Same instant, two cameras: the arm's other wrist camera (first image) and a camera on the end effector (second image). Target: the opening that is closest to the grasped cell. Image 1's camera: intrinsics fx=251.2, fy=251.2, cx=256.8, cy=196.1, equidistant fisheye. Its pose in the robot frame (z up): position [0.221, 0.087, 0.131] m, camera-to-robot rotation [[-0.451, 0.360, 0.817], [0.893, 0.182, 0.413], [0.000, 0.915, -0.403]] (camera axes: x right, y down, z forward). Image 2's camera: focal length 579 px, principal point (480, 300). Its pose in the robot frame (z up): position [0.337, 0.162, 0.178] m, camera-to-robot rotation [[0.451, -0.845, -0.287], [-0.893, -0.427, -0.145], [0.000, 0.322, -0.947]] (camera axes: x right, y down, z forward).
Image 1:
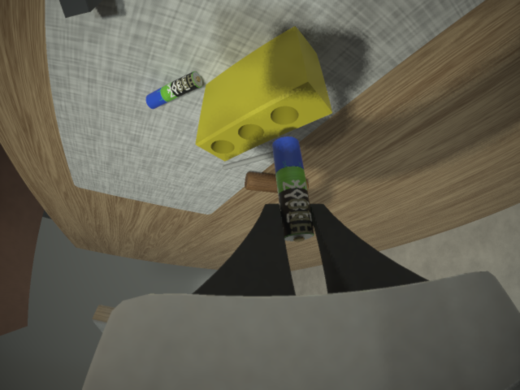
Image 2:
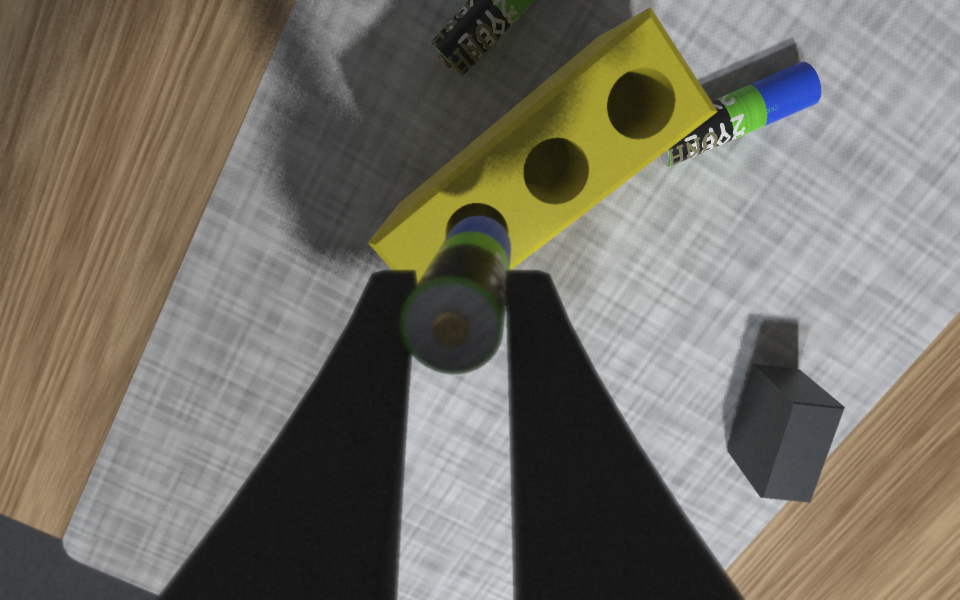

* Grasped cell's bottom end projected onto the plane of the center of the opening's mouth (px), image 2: (478, 229)

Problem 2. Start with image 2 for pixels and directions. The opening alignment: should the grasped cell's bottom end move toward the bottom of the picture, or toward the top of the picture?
Down
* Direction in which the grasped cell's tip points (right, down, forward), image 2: [0.07, -0.31, 0.95]
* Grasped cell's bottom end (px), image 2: (478, 247)
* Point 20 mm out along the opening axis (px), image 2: (476, 254)
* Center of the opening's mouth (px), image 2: (476, 234)

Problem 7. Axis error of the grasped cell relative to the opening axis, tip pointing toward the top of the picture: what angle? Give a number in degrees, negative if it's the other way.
-1

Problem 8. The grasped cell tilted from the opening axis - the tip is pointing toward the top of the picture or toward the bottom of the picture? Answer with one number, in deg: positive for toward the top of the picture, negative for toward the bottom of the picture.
-1
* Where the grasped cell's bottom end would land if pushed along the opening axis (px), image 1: (283, 117)
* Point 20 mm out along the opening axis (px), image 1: (286, 144)

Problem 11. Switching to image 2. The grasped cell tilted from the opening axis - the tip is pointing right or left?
Right

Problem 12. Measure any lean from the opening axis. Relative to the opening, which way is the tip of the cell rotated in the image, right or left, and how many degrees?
Right, 4 degrees
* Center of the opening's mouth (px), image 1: (284, 115)
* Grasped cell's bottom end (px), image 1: (285, 144)
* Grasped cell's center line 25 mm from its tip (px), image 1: (292, 186)
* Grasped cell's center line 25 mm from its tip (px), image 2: (468, 278)

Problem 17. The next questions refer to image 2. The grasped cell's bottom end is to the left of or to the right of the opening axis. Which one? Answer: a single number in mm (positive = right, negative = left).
0

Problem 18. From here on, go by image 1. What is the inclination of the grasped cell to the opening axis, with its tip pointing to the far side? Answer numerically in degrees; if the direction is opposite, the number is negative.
-1

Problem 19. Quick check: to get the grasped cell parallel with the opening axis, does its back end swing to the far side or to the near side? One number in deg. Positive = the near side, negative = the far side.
1
